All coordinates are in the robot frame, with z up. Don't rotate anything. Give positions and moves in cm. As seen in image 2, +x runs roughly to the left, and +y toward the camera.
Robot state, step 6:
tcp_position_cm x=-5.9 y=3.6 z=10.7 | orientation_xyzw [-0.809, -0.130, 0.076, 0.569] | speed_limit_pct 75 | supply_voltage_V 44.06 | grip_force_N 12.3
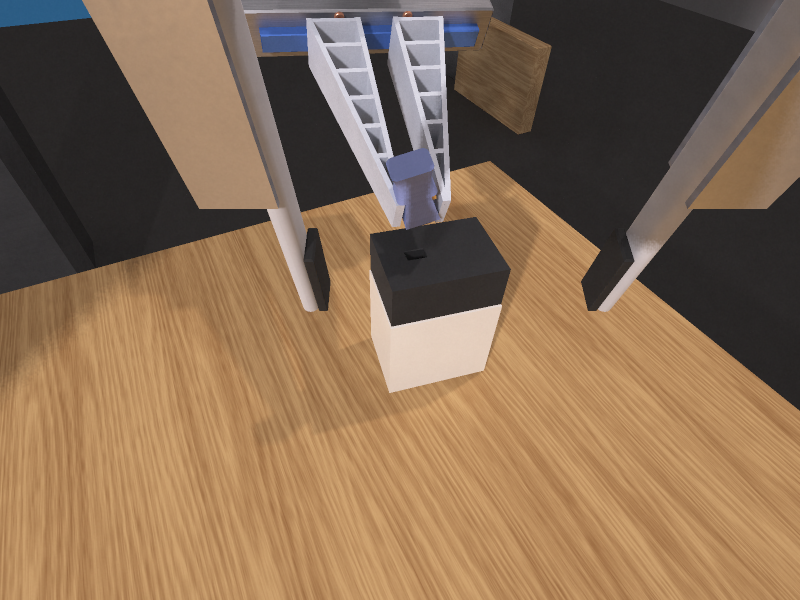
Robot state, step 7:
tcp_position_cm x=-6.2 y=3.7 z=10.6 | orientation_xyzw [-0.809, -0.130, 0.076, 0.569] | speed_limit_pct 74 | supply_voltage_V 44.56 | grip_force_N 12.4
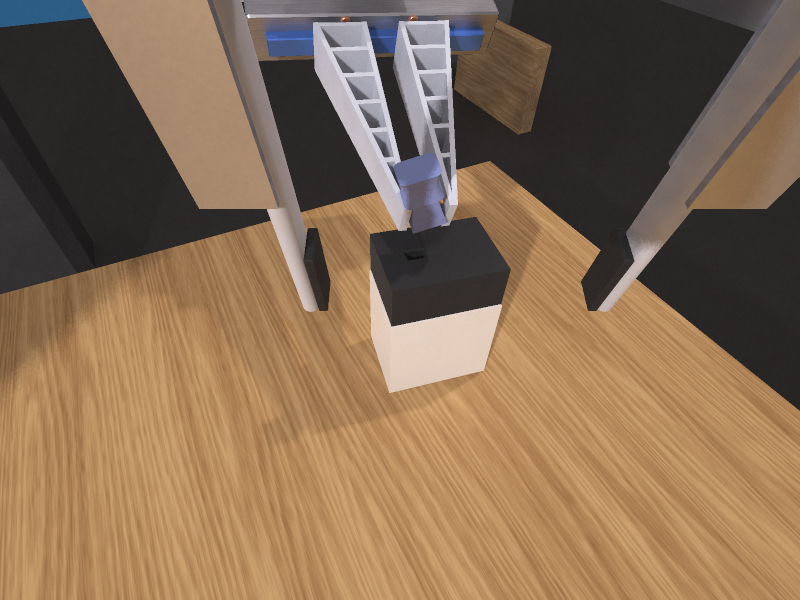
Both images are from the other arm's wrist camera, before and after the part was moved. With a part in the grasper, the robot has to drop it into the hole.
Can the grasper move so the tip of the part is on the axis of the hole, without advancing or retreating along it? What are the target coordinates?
x=-5.8 y=4.0 z=10.6

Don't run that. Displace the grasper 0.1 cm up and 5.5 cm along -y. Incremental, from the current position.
x=0.0 y=-5.5 z=0.1

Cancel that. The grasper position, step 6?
x=-5.9 y=3.6 z=10.7

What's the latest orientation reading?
[-0.809, -0.130, 0.076, 0.569]

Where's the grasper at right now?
x=-6.2 y=3.7 z=10.6
